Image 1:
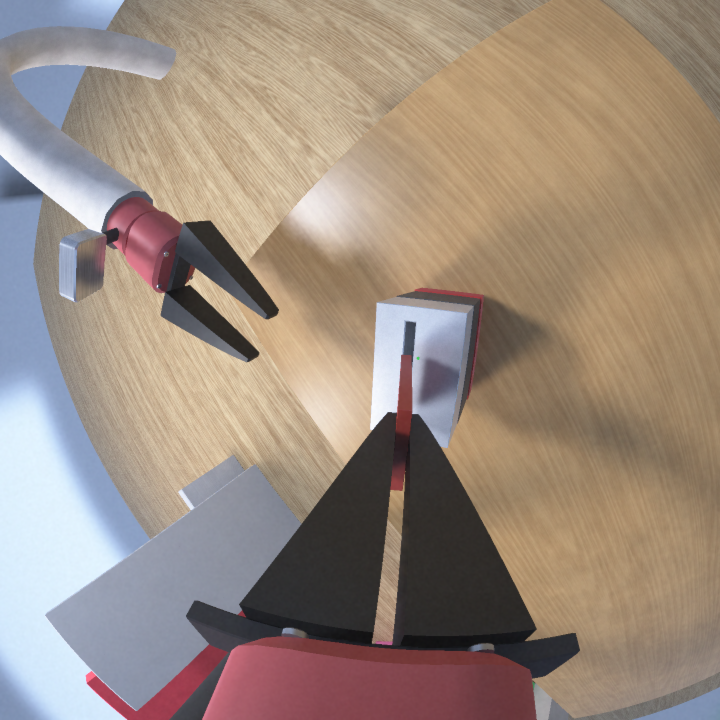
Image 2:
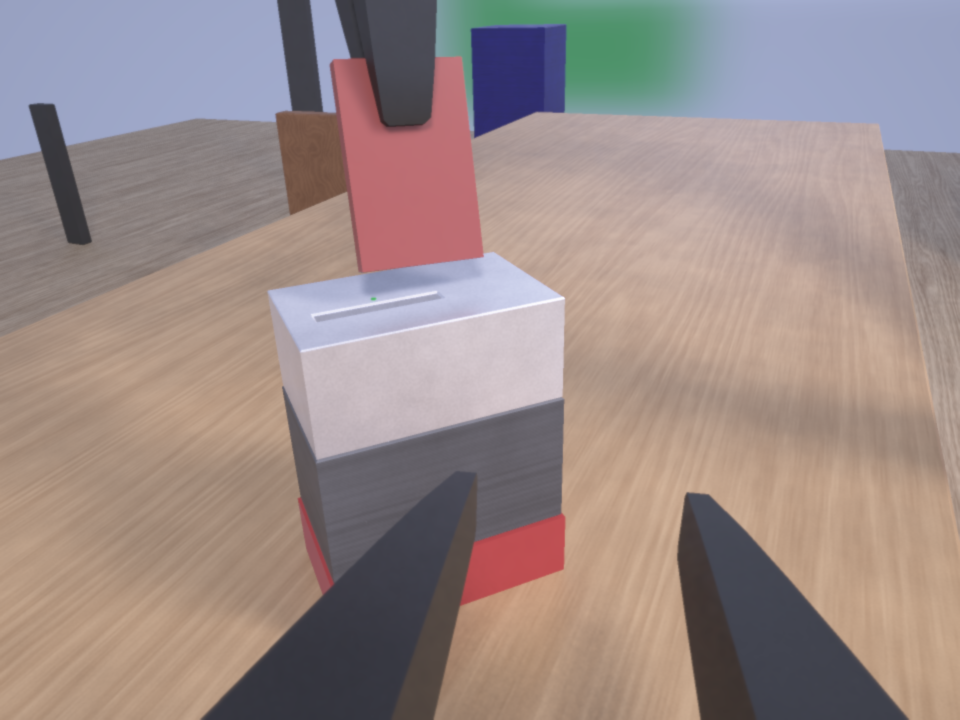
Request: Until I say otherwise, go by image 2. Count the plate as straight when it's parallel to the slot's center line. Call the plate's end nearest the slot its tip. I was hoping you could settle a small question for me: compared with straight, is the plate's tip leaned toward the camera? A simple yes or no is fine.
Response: Yes
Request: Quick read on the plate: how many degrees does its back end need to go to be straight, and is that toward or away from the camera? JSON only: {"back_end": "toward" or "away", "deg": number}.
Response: {"back_end": "toward", "deg": 17}
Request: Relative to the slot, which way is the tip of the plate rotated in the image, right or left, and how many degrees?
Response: Right, 3 degrees
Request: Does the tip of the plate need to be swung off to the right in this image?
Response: No.
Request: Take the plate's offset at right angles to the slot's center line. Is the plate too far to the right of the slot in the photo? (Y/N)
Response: Y
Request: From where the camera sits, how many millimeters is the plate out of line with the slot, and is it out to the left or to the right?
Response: 16 mm, to the right
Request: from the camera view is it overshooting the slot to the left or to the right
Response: to the right
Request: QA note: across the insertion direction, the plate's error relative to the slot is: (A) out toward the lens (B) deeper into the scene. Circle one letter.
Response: B
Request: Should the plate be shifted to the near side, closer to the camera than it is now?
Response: Yes
